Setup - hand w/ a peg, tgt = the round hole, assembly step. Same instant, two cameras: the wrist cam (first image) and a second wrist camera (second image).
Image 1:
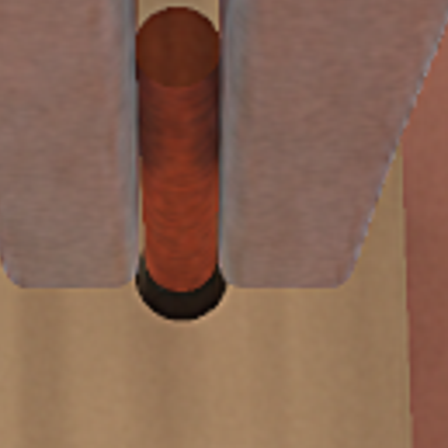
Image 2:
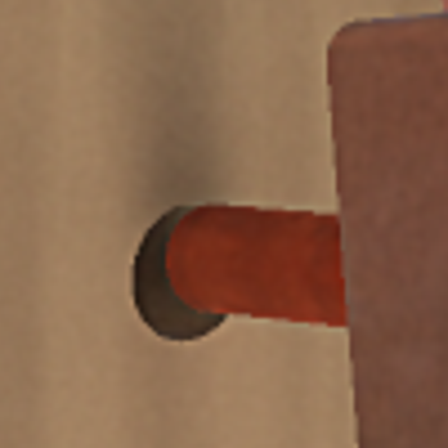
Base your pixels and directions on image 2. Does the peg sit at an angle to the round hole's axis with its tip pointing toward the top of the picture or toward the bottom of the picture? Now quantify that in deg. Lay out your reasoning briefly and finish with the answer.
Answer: Tip at (210, 257)
10 mm back along its center line: (388, 275)
If it were straight, that would be at (390, 301)
The difference has a component of 25.5 px toward the top of the picture
At about 27.68 px/mm, that's 25.5 / 27.68 = 0.9 mm
Its rear end leans asin(0.9 / 10) = 5° that way, so its tip points toward the bottom of the picture
Answer: Down, 5°

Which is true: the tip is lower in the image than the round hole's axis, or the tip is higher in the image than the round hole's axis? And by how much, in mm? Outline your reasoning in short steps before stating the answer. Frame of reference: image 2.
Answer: Tip at (210, 257), round hole at (188, 272)
Gap along the axis ≈ 1.3 mm
Pushed straight in, it lands at (188, 252)
Its miss has a component of 19.2 px toward the top of the picture
Scale that way ≈ 25.9 px/mm
Offset = 19.2 / 25.9 = 0.7 mm
Answer: Higher, 0.7 mm

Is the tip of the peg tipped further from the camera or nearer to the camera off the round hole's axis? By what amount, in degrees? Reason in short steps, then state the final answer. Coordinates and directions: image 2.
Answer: If it were straight, the peg would be seen about 40° from end-on
It's seen about 39° from end-on
Its rear end leans 40 - 39 = 1° nearer to the camera, so its tip points further from the camera
Answer: Further, 1°

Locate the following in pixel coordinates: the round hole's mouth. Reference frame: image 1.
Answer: (181, 275)

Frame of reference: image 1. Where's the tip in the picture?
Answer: (181, 256)

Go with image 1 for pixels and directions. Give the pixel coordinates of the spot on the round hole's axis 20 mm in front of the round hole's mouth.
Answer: (182, 193)

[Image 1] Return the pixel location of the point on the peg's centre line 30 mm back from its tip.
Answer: (177, 62)

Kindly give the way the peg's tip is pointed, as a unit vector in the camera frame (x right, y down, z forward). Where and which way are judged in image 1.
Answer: [0.01, 0.20, 0.98]

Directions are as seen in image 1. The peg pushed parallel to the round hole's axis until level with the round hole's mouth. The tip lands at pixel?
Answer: (181, 261)
